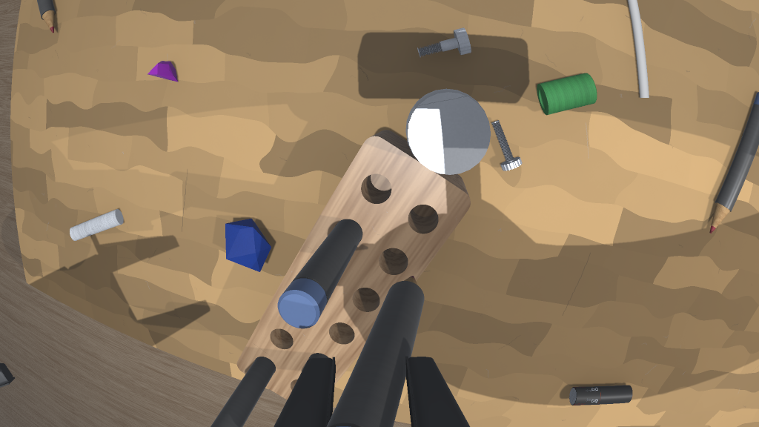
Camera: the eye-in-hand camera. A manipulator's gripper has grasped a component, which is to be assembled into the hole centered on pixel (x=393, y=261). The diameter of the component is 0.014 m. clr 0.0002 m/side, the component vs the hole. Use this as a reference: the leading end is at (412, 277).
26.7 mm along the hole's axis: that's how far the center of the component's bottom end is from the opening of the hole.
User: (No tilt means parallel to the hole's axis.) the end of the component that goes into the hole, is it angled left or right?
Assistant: right
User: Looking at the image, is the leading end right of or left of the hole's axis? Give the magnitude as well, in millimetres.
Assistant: Right, 9.9 mm
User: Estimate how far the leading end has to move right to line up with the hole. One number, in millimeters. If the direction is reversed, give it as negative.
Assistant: -9.9
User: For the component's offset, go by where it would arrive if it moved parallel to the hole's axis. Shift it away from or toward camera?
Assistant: Away
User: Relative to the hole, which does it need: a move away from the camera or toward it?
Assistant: away
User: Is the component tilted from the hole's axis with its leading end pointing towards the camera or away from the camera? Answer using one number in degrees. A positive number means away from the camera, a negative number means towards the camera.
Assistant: +1
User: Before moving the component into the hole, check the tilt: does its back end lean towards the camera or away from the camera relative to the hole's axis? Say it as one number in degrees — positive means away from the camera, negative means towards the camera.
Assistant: -1
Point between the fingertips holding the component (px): (370, 362)
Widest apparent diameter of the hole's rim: 29 px
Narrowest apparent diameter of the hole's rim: 27 px
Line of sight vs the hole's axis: 23 degrees
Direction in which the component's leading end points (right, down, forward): [0.20, -0.23, 0.95]
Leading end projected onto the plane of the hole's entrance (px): (415, 254)
